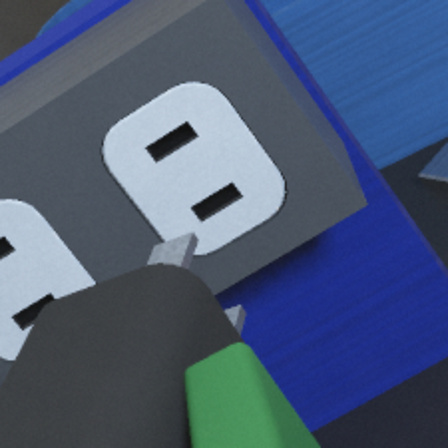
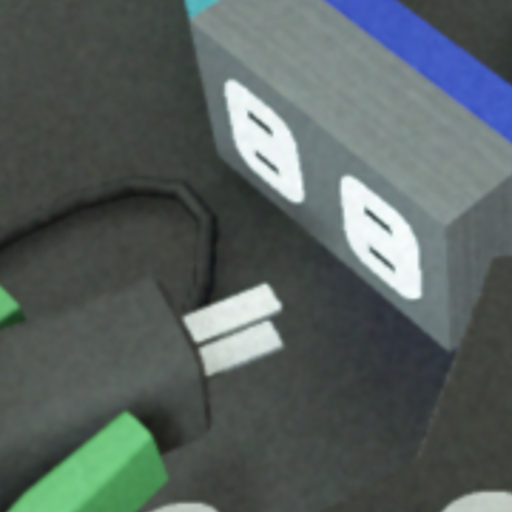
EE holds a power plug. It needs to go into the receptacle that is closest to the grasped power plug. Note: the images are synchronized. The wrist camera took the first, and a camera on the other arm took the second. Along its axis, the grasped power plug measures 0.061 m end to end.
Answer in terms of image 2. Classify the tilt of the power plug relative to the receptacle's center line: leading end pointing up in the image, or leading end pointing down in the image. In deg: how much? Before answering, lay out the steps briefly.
Leading end at (276, 316)
50 mm back along its center line: (24, 418)
If it were straight, that would be at (63, 480)
The difference has a component of 73.6 px up in the image
At about 5.55 px/mm, that's 73.6 / 5.55 = 13.3 mm
Its back end leans asin(13.3 / 50) = 15° that way, so its leading end points down in the image
So: Down, 15°

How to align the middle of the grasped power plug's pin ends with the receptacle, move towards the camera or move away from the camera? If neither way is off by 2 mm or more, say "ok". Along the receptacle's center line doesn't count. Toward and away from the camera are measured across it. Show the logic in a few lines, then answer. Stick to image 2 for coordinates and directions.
Image 2: leading end at (276, 316), receptacle at (379, 239)
Image 1: leading end at (201, 278), receptacle at (194, 172)
Let g be the gap along the axis, d the offset away from image 2's camera, and s the offset downward in image 2
s ≈ -0.6 mm
In image 2 it looks 24.8 mm out along the axis: 0.93 g + 0.37 d = 24.8
In image 1 it looks 14.2 mm out along the axis: 0.46 g + 0.89 d + 0.03 s = 14.2
Solving: g = 25.6 mm, d = 2.8 mm
So: Towards

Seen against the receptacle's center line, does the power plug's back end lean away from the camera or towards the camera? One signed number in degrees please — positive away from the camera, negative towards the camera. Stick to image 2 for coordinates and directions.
5

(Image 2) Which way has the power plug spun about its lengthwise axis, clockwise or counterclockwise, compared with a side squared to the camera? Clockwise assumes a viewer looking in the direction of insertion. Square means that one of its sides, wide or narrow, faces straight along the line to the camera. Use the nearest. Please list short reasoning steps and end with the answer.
Across its leading end, its midline runs from (269, 304) to (283, 328)
Square to the camera, that would run from (270, 301) to (282, 331)
So it's rolled about 32° counterclockwise
So: Counterclockwise
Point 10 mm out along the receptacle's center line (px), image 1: (197, 203)
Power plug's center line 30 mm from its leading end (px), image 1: (146, 440)
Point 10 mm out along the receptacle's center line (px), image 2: (342, 268)
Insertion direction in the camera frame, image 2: [0.69, -0.57, 0.44]
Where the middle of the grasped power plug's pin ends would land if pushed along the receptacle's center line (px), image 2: (373, 240)
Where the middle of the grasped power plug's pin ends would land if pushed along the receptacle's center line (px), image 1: (191, 188)

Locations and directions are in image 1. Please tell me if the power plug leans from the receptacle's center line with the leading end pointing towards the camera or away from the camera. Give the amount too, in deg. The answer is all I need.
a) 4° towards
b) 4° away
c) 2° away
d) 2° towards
a
